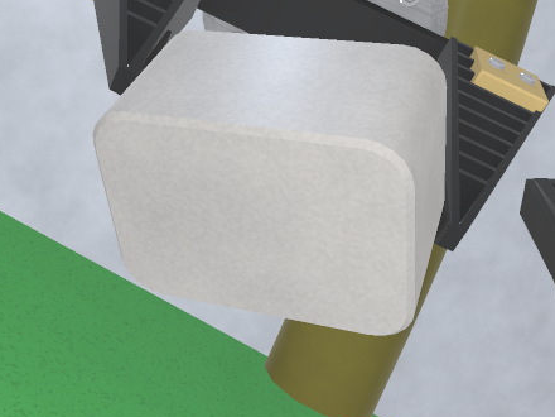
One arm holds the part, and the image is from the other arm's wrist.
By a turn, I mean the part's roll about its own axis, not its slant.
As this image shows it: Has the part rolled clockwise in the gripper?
no
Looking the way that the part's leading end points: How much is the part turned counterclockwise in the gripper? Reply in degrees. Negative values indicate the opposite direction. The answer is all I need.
-29
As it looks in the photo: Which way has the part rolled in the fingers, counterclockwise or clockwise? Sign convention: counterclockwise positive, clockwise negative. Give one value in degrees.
+29
